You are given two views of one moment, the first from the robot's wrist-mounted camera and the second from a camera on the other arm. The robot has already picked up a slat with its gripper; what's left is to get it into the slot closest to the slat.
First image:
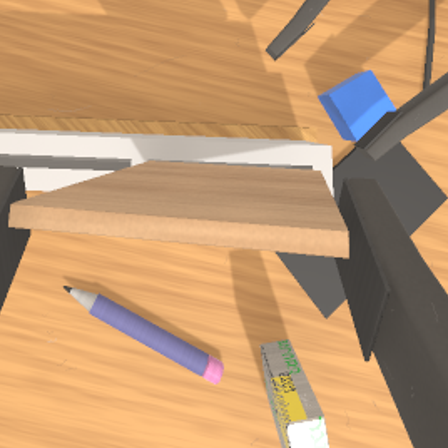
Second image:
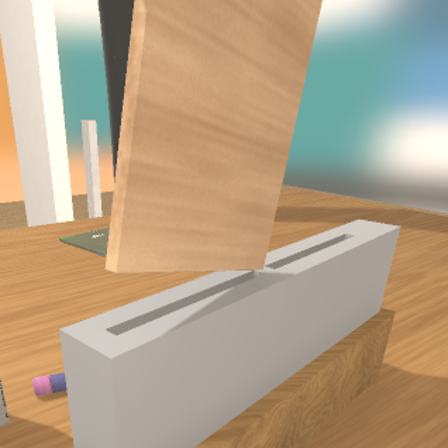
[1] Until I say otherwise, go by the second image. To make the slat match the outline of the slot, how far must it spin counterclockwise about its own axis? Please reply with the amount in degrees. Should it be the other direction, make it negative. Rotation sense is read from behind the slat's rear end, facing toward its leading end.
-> 0
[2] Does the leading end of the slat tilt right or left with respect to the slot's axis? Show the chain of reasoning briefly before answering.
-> Leading end at (197, 269)
50 mm back along its center line: (231, 77)
If it were straight, that would be at (205, 69)
The difference has a component of 27.3 px right
At about 4.06 px/mm, that's 27.3 / 4.06 = 6.7 mm
Its rear end leans asin(6.7 / 50) = 8° that way, so its leading end points left
Answer: Left
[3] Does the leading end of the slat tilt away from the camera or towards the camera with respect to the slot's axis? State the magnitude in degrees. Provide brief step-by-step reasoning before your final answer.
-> If it were straight, the slat would be seen about 71° from end-on
It's seen about 81° from end-on
Its rear end leans 81 - 71 = 10° away from the camera, so its leading end points towards the camera
Answer: Towards, 10°
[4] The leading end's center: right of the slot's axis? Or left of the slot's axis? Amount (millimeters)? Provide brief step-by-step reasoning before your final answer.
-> Leading end at (197, 269), slot at (196, 297)
Gap along the axis ≈ 8.7 mm
Pushed straight in, it lands at (196, 297)
Its miss has a component of 0.3 px right
Scale that way ≈ 3.33 px/mm
Offset = 0.3 / 3.33 = 0.1 mm
Answer: Right, 0.1 mm
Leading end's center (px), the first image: (232, 171)
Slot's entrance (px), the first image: (230, 168)
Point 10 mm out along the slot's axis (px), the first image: (232, 171)
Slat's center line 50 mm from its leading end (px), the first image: (209, 191)
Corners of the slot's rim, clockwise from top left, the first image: (147, 159), (312, 165), (312, 178), (147, 172)
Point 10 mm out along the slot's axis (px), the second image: (197, 265)
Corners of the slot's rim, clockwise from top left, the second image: (104, 329), (253, 270), (264, 273), (116, 335)
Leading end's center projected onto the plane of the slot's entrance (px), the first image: (230, 168)
